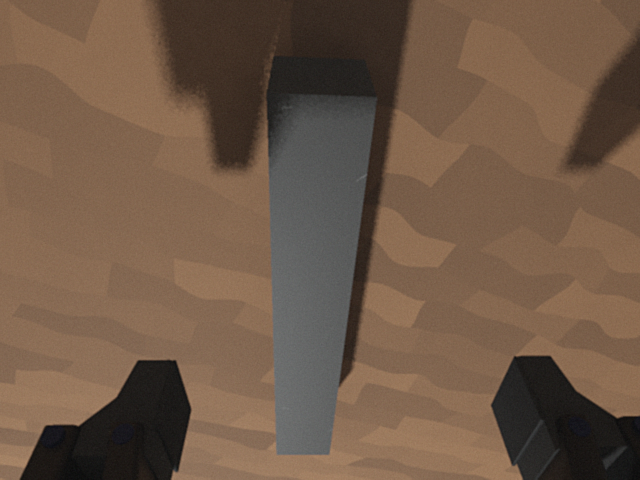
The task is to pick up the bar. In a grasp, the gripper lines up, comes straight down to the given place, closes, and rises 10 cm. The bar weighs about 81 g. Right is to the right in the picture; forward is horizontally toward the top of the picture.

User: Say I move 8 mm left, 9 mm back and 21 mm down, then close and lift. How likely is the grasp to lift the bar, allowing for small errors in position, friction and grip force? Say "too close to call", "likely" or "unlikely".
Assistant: too close to call

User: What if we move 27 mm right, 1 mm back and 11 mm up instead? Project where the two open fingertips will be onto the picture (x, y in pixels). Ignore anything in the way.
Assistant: (281, 423) and (616, 418)

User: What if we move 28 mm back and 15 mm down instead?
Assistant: (209, 392) and (465, 388)

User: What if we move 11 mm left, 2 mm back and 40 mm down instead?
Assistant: (177, 288) and (429, 286)

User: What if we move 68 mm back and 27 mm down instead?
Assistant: (229, 420) and (438, 417)
